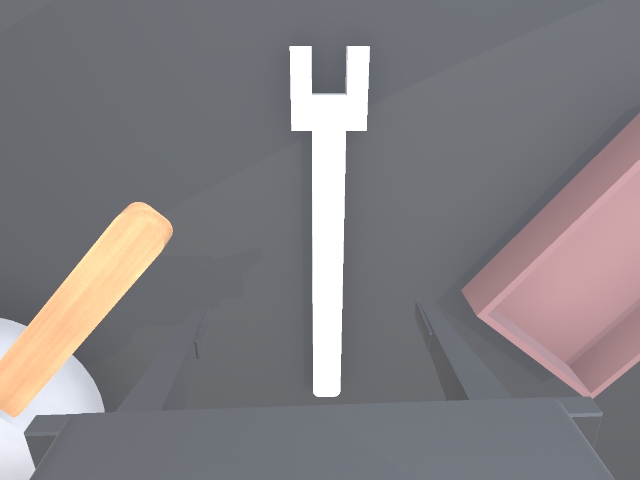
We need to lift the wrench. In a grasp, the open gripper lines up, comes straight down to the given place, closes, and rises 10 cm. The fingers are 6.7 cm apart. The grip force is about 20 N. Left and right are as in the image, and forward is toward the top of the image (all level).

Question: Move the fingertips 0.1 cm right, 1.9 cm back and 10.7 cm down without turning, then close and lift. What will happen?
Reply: It's held firmly, and lifts cleanly.
